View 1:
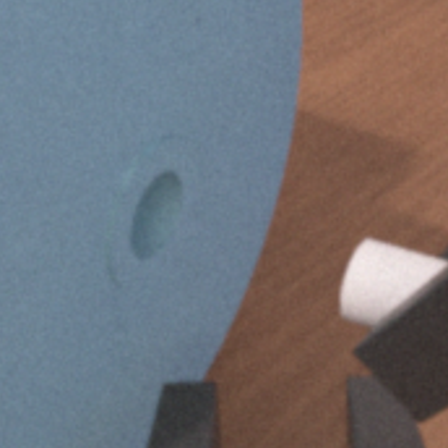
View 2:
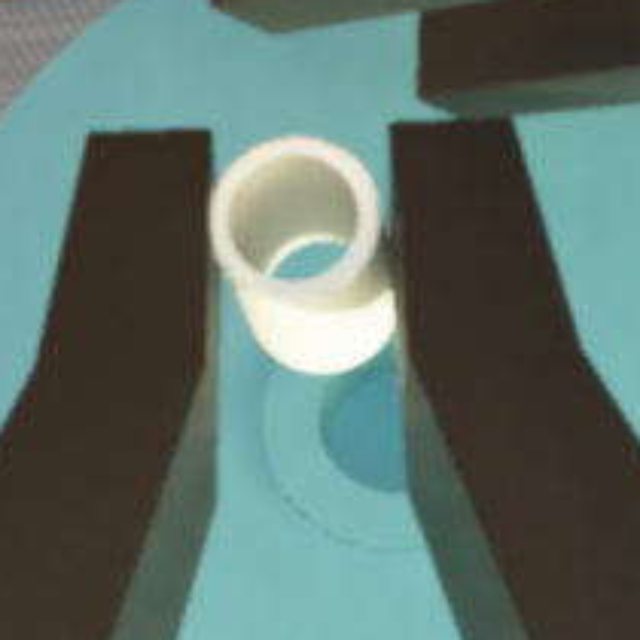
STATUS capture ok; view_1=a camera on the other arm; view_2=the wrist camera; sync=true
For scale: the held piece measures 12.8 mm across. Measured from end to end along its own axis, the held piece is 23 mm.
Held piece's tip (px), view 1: (358,279)
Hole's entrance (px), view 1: (157,216)
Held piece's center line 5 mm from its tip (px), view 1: (388,288)
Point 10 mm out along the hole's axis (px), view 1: (209,237)
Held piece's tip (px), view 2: (322,296)
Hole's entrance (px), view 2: (395,416)
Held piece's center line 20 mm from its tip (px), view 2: (297,229)
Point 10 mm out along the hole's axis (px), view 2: (388,384)
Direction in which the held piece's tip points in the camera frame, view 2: [0.11, 0.34, 0.93]
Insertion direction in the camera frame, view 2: [0.12, 0.43, 0.90]
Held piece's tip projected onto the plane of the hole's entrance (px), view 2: (358,418)
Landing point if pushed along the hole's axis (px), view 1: (169,205)
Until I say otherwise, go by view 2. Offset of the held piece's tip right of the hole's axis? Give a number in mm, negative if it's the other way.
-4
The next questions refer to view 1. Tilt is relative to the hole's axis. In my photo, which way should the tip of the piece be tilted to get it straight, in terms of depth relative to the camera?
Toward the camera
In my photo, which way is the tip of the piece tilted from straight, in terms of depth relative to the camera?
Away from the camera
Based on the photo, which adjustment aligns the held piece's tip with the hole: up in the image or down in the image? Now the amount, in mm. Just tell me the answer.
Down, 2 mm
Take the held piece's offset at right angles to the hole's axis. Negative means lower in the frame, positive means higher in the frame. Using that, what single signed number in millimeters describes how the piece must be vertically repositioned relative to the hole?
-2 mm
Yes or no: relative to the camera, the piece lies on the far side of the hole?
Yes
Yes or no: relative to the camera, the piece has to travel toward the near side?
Yes
